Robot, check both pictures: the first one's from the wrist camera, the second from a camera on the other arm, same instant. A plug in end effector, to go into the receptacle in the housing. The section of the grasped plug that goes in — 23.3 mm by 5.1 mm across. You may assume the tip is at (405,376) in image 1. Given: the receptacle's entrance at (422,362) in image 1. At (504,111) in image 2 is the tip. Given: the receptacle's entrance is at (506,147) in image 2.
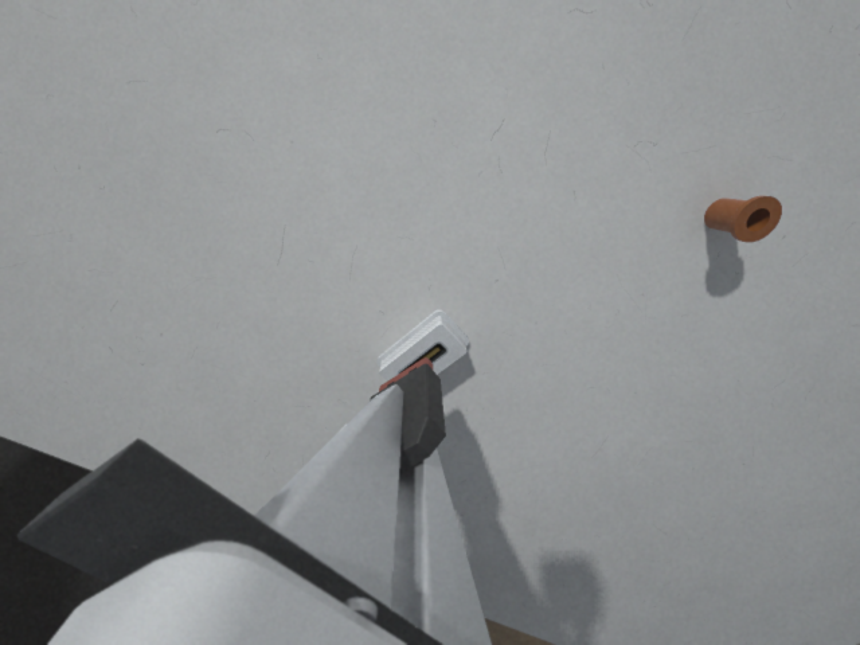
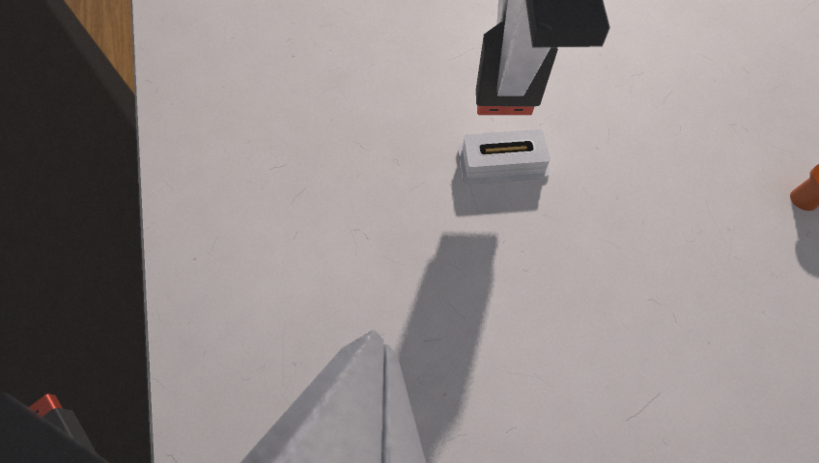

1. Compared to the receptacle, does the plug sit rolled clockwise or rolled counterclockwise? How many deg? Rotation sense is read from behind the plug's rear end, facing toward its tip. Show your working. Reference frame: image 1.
Across its tip, its midline runs from (382,390) to (430,360)
Matched to the receptacle, that would run from (384,392) to (428,358)
So it's rolled about 6° clockwise
=> clockwise, 6°

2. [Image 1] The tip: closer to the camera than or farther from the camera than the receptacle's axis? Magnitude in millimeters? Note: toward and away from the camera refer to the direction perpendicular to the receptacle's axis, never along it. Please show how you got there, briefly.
Image 1: tip at (405,376), receptacle at (422,362)
Image 2: tip at (504,111), receptacle at (506,147)
Let g be the gap along the axis, d the offset away from image 1's camera, and s the offset to the right in image 1
s ≈ -6.6 mm
In image 1 it looks 5.2 mm out along the axis: 0.53 g + 0.85 d + 0.04 s = 5.2
In image 2 it looks 14.7 mm out along the axis: 0.63 g - 0.72 d - 0.29 s = 14.7
Solving: g = 16.1 mm, d = -3.6 mm
=> closer, 3.6 mm
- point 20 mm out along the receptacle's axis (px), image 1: (422,390)
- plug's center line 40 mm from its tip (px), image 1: (400,458)
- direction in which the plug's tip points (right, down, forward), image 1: [-0.03, -0.42, 0.91]
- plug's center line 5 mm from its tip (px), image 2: (506,102)
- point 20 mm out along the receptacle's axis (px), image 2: (514,117)
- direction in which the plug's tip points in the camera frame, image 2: [0.02, 0.46, 0.89]
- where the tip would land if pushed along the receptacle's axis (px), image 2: (498,135)
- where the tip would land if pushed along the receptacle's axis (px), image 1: (407,354)

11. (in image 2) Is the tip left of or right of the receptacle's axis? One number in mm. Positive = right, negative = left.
-4.7

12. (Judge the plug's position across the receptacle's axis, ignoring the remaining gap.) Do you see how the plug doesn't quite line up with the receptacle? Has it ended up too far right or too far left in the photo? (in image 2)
It's ended up too far left.

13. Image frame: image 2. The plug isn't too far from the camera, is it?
Yes, it is.

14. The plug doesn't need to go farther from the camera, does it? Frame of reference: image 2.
No, it doesn't.
